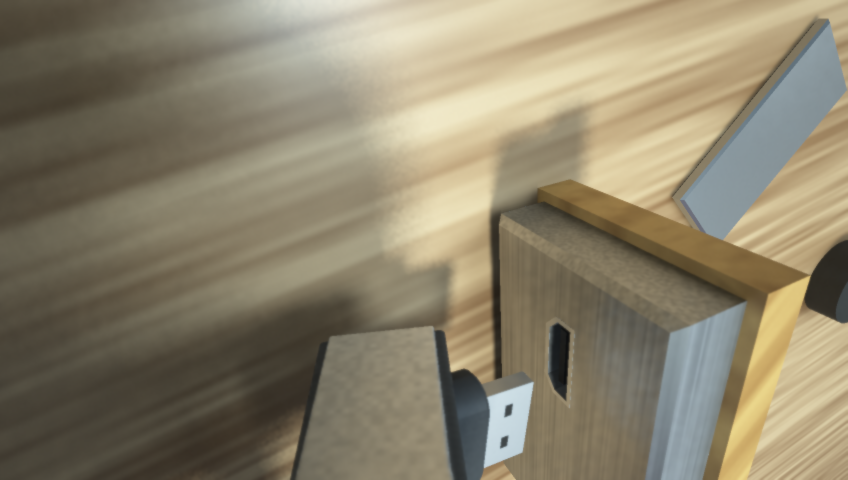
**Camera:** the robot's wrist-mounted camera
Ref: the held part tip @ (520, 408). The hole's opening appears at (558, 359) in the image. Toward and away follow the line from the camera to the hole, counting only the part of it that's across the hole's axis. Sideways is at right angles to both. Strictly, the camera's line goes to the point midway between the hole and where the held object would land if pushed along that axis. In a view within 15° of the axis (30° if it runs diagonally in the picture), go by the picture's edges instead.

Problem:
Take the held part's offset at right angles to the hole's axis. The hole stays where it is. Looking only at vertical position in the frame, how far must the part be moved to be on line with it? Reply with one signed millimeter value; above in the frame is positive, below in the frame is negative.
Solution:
+5 mm
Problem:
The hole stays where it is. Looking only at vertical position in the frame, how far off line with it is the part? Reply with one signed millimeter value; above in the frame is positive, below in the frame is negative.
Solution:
-5 mm
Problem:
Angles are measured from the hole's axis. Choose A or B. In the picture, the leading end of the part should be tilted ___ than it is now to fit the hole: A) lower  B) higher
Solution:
B
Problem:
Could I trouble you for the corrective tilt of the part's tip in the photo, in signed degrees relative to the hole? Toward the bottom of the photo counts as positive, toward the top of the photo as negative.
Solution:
-4°
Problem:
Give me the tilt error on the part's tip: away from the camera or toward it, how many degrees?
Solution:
Away from the camera, 7°
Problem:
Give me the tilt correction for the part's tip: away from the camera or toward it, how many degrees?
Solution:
Toward the camera, 7°
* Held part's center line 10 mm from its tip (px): (466, 427)
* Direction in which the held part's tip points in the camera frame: [0.89, -0.14, 0.42]
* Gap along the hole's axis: 10 mm
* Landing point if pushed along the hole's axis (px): (570, 385)
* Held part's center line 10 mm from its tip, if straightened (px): (464, 433)
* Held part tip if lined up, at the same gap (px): (508, 380)
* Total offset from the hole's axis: 5 mm
